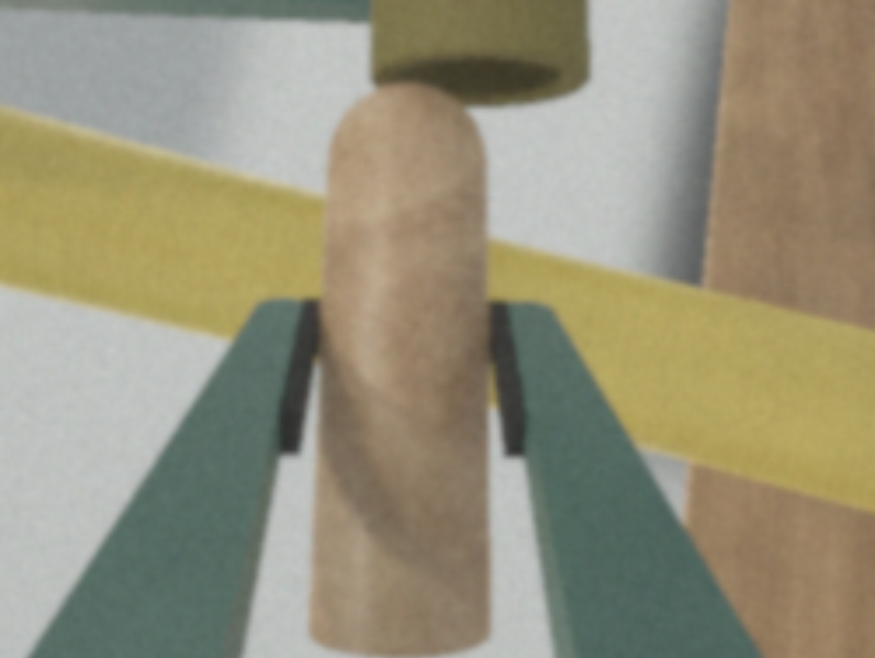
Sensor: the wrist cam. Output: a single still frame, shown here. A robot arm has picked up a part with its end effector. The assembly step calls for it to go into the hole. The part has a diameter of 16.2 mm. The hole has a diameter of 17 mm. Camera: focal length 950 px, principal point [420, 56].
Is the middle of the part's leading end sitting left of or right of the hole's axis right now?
Left
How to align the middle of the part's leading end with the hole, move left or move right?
Right
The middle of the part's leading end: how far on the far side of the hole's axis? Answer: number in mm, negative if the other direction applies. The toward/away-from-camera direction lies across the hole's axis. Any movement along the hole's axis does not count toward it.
-2
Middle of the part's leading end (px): [408, 86]
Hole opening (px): [479, 83]
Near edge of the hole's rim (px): [482, 60]
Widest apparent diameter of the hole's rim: 162 px
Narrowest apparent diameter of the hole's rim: 42 px
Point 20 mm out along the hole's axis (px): [480, 279]
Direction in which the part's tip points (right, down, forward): [0.01, -0.96, 0.29]
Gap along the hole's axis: 1 mm
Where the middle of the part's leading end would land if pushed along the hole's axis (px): [408, 79]
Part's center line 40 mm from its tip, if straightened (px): [401, 511]
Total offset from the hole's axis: 7 mm
